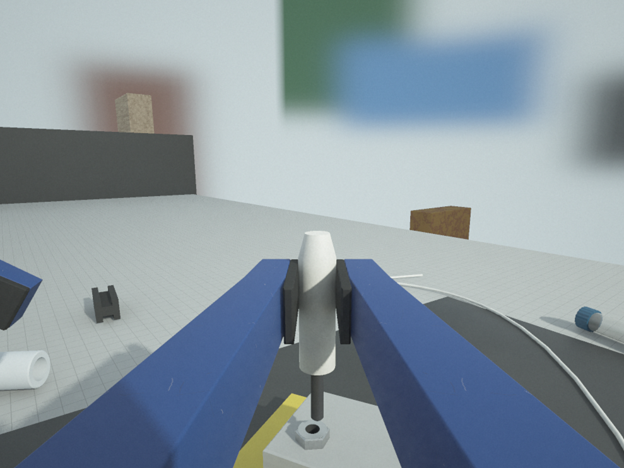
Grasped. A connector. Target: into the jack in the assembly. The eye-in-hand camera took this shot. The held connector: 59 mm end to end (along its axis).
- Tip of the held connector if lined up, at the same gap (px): [312, 418]
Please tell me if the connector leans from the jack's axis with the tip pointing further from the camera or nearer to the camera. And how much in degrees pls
0°
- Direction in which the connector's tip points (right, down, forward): [0.00, 0.98, 0.21]
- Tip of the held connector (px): [317, 418]
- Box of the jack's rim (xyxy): [305, 424, 319, 434]
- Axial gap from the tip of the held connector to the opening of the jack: 3.8 mm
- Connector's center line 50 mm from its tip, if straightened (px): [317, 263]
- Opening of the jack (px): [312, 429]
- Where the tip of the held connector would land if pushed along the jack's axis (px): [317, 429]
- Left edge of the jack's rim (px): [305, 429]
